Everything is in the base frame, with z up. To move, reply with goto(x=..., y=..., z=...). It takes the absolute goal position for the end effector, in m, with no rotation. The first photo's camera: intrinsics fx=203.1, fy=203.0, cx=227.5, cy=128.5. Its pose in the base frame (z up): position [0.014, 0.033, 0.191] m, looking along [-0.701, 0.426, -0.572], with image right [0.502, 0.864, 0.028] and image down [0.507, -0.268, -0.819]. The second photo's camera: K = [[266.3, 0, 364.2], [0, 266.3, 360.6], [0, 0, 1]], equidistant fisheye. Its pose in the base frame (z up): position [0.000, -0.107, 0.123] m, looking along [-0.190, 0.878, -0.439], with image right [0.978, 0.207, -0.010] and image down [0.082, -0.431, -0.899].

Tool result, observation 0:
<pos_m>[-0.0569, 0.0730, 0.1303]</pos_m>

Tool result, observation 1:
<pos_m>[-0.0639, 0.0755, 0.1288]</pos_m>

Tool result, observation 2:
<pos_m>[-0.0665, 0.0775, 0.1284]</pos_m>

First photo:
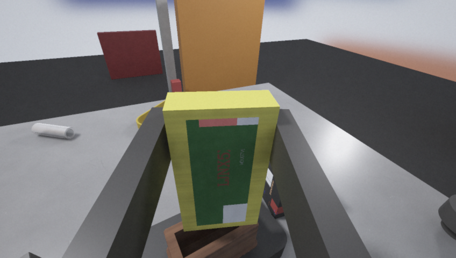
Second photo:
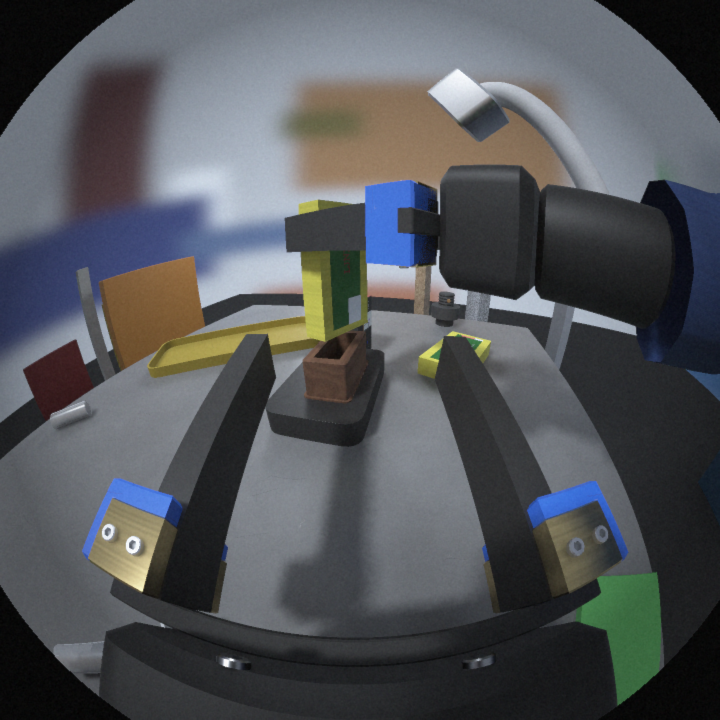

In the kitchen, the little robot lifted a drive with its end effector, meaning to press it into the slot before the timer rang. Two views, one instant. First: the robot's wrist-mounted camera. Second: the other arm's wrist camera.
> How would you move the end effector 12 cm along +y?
goto(x=-0.0665, y=0.1975, z=0.1284)
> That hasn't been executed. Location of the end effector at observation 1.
[-0.0639, 0.0755, 0.1288]
